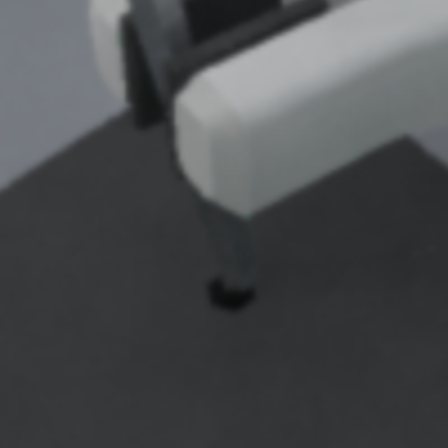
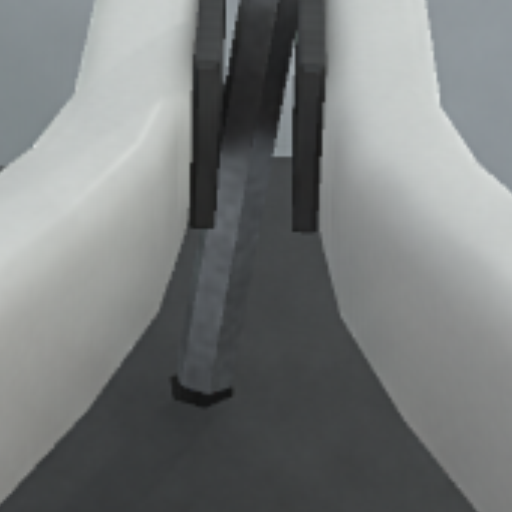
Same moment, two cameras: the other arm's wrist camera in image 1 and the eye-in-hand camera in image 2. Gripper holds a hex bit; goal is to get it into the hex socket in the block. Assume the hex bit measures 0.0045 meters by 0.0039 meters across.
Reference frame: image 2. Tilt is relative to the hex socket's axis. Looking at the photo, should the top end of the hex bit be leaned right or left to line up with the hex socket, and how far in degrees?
Left, 7.5°
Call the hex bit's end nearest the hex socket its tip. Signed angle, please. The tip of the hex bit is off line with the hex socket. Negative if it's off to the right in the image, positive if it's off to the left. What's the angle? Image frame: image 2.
7.5°
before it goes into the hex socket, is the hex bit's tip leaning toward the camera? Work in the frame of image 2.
yes
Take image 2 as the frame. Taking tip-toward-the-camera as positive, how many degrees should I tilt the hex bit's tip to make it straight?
-7.1 degrees
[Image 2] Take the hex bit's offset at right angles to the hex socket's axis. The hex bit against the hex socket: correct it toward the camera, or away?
away
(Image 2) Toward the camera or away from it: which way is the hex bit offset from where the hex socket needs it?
Toward
